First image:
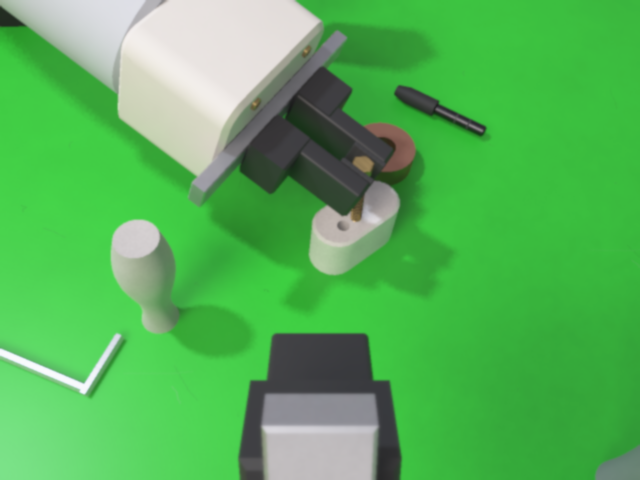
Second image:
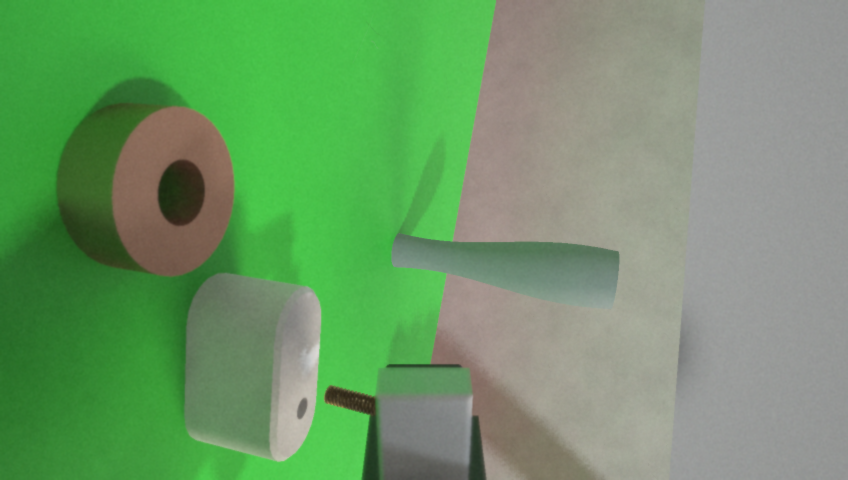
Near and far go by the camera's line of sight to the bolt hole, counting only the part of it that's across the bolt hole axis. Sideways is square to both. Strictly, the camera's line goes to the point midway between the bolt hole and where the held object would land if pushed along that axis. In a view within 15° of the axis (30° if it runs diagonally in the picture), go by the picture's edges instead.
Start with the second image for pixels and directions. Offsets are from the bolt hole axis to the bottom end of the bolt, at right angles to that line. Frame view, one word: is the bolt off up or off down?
up

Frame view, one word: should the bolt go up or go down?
down

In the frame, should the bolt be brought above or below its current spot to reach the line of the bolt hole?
Below

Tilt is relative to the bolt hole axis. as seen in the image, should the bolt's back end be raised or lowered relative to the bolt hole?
it should be raised.
